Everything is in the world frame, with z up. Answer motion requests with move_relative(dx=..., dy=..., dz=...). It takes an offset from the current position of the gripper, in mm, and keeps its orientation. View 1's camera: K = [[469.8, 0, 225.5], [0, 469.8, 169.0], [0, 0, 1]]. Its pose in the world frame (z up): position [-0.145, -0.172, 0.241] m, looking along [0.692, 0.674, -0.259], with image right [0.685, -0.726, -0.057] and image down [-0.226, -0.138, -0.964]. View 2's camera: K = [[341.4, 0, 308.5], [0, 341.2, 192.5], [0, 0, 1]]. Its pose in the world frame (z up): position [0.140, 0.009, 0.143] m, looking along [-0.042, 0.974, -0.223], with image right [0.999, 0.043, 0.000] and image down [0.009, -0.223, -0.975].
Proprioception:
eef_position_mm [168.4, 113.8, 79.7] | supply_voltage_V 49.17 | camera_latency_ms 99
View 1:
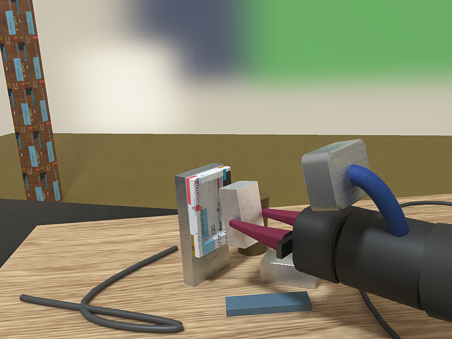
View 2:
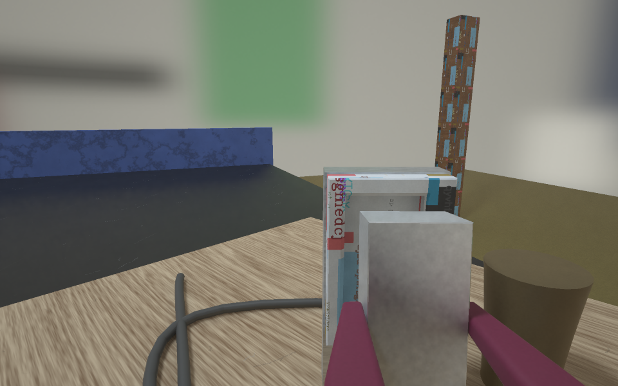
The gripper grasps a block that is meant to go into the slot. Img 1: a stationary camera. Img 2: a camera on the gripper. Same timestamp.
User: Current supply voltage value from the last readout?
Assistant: 49.17 V
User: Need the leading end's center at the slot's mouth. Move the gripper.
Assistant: move_relative(dx=-2.0, dy=26.0, dz=-2.0)
